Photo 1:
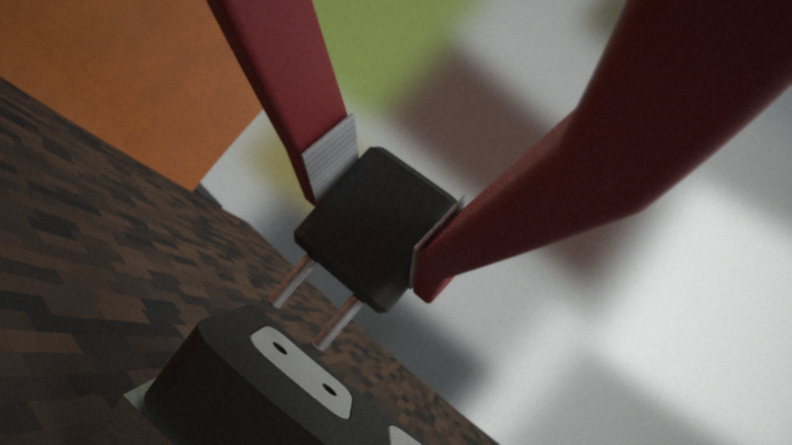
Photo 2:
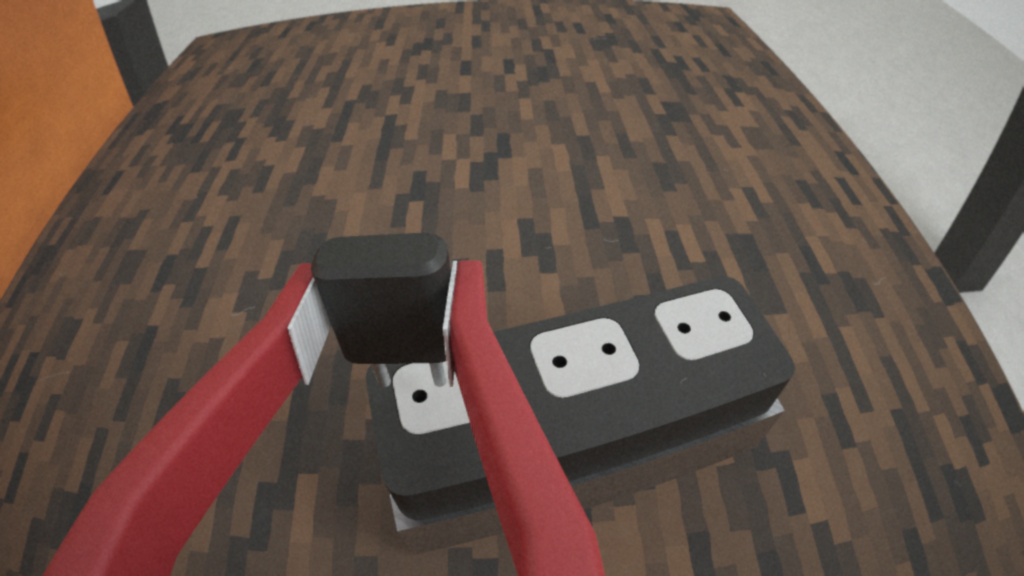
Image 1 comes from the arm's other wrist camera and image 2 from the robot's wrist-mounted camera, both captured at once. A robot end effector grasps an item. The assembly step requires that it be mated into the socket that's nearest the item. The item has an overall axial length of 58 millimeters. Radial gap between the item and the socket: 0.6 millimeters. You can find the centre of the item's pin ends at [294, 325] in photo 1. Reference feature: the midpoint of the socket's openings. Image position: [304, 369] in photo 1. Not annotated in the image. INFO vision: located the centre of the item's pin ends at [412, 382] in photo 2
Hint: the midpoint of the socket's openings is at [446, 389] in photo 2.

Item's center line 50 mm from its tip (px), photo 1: [402, 198]
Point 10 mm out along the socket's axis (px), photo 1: [325, 344]
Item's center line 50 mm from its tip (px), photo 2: [382, 272]
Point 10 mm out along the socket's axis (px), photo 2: [443, 374]
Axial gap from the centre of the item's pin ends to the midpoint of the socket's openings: 8.0 mm
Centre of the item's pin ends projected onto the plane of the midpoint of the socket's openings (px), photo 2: [415, 395]
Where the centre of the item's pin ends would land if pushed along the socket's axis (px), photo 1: [277, 345]

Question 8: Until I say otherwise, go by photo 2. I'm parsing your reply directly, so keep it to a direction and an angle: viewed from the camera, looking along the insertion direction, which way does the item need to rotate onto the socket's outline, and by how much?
counterclockwise 16°

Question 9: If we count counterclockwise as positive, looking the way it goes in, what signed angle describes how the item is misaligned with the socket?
-16°

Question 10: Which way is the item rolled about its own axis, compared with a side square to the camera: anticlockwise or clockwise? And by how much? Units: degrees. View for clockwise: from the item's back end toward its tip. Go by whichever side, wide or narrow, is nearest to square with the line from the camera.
Clockwise, 19°

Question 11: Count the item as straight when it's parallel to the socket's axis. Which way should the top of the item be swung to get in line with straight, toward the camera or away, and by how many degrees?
Toward the camera, 4°

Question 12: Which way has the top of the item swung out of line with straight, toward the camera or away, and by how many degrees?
Away from the camera, 4°

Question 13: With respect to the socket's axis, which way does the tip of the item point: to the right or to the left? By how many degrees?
0°

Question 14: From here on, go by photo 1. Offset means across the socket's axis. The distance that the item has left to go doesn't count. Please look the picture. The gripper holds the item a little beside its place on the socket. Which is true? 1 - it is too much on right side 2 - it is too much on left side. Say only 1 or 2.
2

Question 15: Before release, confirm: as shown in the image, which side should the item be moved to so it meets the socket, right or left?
Right
